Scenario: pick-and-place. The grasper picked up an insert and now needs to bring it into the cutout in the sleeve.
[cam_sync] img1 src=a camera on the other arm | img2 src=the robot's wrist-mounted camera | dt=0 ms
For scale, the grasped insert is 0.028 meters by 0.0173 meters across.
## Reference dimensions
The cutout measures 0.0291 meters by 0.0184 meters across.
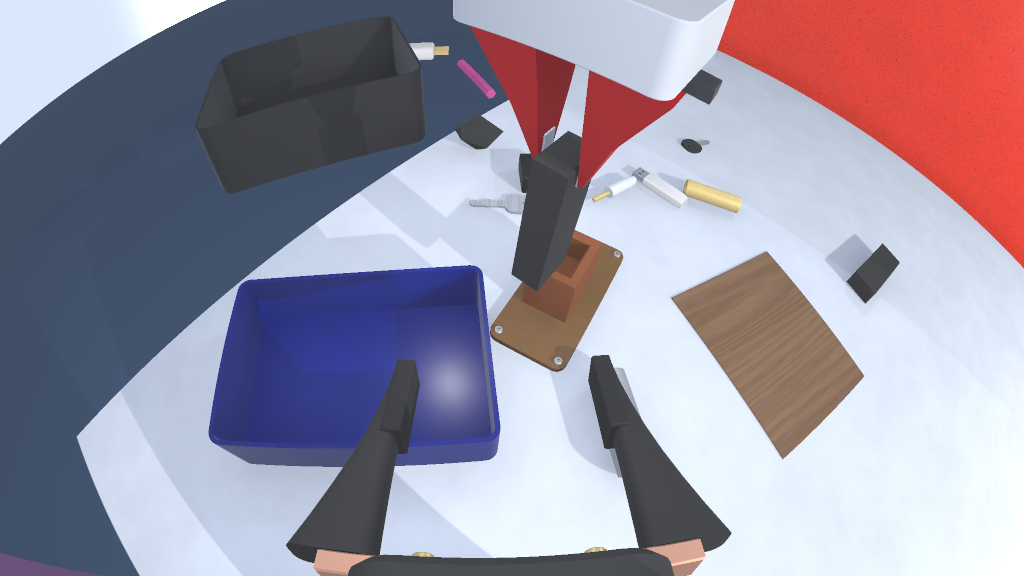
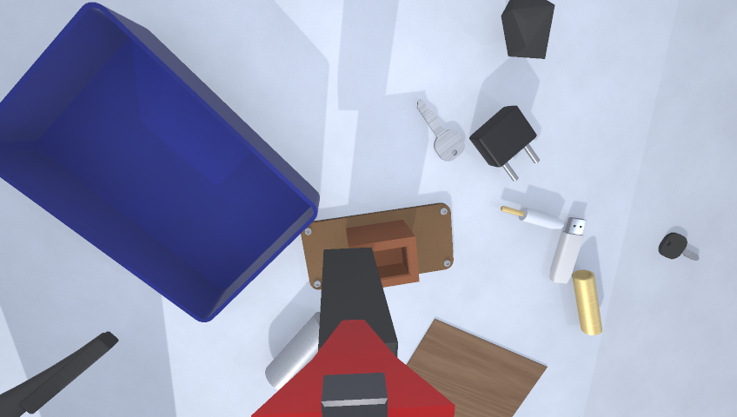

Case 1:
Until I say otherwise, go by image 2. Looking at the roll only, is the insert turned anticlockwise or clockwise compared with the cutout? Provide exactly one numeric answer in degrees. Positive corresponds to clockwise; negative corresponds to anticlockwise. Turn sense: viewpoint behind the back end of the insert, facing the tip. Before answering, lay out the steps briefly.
Across its tip, its midline runs from [326, 261] to [369, 259]
Matched to the cutout, that would run from [326, 264] to [369, 257]
So it's rolled about 7° clockwise
Answer: +7
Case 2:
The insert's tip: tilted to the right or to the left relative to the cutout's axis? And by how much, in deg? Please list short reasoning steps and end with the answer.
Tip at [348, 260]
50 mm back along its center line: [353, 310]
If it were straight, that would be at [353, 305]
The difference has a component of 1.7 px to the left
At about 2.23 px/mm, that's 1.7 / 2.23 = 0.8 mm
Its back end leans asin(0.8 / 50) = 1° that way, so its tip points to the right
Answer: Right, 1 degree
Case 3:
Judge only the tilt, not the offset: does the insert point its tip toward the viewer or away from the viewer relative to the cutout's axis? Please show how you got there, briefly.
Tip at [348, 260]
50 mm back along its center line: [353, 310]
If it were straight, that would be at [353, 305]
The difference has a component of 5.7 px away from the viewer
At about 1.98 px/mm, that's 5.7 / 1.98 = 2.9 mm
Its back end leans asin(2.9 / 50) = 3° that way, so its tip points toward the viewer
Answer: Toward
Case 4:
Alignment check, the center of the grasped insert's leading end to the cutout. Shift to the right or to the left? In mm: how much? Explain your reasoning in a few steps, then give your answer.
Tip at [348, 260], cutout at [384, 264]
Gap along the axis ≈ 4.1 mm
Pushed straight in, it lands at [347, 258]
Its miss has a component of 34.5 px to the left
Scale that way ≈ 1.63 px/mm
Offset = 34.5 / 1.63 = 21.2 mm
Answer: Right, 21.2 mm
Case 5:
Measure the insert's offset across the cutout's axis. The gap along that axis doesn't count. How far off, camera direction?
10.4 mm too close to the camera.
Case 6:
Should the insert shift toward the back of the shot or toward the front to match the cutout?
Toward the back
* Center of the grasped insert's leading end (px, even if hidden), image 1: [538, 268]
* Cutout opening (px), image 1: [566, 253]
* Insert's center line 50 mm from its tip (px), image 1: [554, 206]
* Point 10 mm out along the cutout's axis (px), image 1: [569, 242]
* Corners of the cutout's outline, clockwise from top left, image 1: [562, 232], [589, 244], [570, 276], [541, 263]
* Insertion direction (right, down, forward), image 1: [-0.07, 0.60, 0.80]
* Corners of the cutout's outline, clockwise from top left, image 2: [359, 254], [406, 247], [409, 274], [363, 281]
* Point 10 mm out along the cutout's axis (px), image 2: [387, 271]
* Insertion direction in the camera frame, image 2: [-0.11, -0.24, 0.96]
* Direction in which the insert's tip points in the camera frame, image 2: [-0.11, -0.30, 0.95]
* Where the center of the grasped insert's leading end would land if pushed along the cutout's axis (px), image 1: [537, 272]
